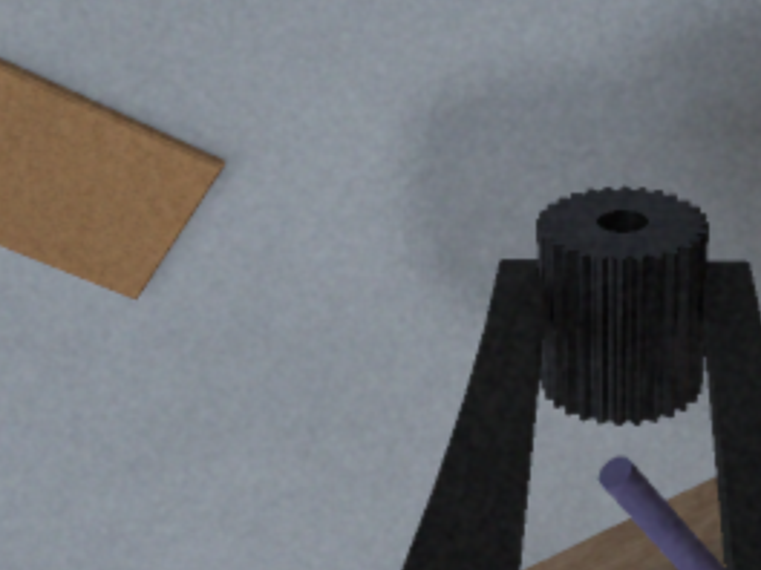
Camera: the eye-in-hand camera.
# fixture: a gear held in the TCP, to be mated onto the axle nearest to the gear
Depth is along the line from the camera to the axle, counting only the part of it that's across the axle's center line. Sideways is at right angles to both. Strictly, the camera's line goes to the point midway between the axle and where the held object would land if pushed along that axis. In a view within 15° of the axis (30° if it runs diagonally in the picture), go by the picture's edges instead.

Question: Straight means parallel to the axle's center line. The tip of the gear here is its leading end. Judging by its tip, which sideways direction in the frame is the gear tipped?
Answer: Left
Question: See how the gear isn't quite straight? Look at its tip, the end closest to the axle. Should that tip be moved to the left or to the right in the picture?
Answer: Right
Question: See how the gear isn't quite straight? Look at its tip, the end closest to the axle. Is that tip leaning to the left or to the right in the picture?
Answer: Left
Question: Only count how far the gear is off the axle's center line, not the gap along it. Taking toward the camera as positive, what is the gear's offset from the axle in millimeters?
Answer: -1.2 mm
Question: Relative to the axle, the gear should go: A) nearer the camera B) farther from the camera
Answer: A
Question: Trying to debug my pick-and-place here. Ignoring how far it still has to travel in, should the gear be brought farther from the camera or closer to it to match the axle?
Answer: Closer
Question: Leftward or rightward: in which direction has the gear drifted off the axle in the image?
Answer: Rightward
